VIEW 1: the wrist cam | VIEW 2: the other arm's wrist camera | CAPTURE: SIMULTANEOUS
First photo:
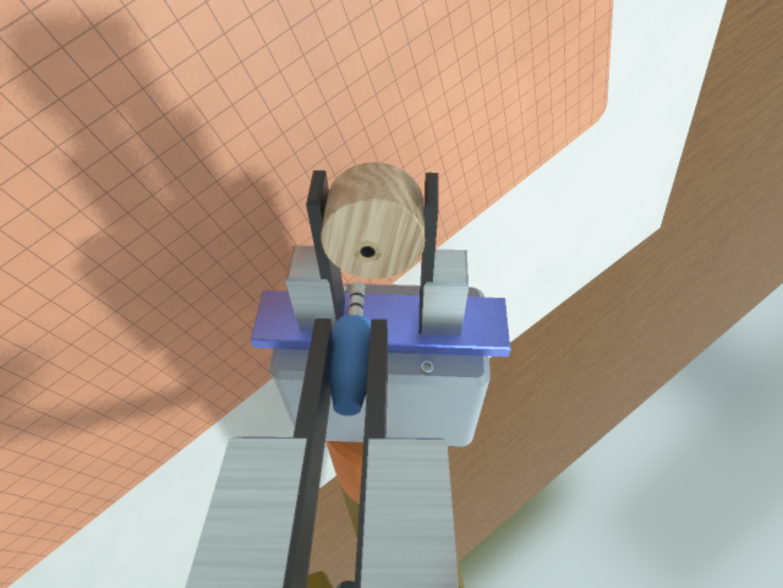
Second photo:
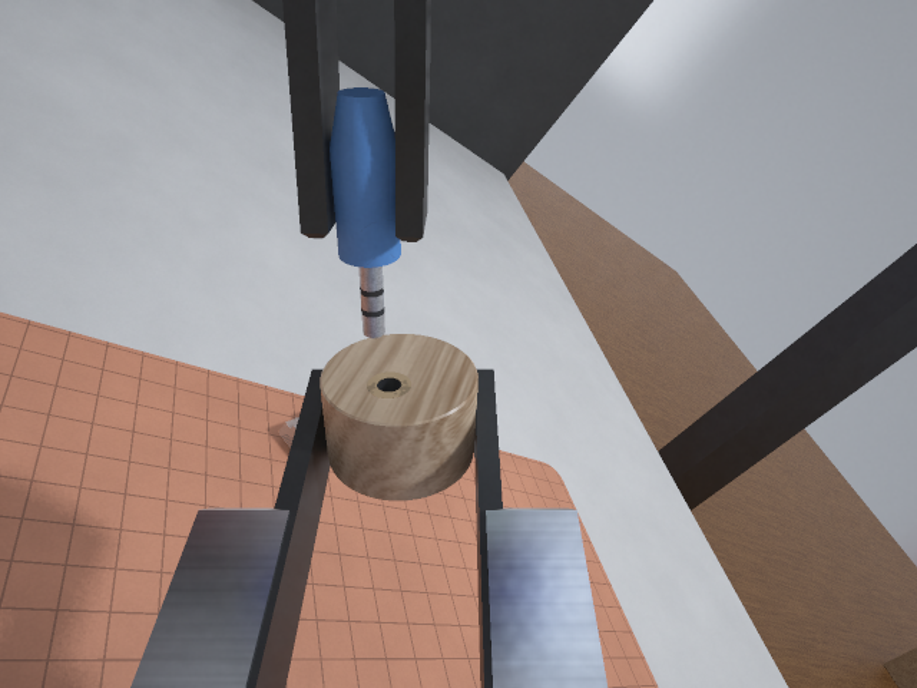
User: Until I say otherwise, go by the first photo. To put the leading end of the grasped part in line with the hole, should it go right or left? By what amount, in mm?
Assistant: 1.7 mm right

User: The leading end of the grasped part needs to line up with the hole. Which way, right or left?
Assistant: right

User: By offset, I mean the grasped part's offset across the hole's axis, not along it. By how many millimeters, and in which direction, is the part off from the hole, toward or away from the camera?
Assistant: 1.9 mm away from the camera

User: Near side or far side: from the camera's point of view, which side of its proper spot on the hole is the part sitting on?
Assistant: Far side
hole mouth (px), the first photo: (367, 251)
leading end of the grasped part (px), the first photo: (358, 285)
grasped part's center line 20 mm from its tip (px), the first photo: (352, 347)
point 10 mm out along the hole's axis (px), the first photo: (365, 277)
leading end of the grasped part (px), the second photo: (374, 334)
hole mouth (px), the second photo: (389, 385)
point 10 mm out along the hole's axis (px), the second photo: (387, 335)
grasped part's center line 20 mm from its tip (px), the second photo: (367, 214)
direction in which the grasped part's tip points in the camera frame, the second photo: [-0.03, 0.83, 0.55]
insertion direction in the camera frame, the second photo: [-0.03, 0.84, 0.54]
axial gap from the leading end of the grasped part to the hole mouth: 11.0 mm
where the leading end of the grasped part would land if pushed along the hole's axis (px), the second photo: (377, 390)
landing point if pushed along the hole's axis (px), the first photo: (360, 256)
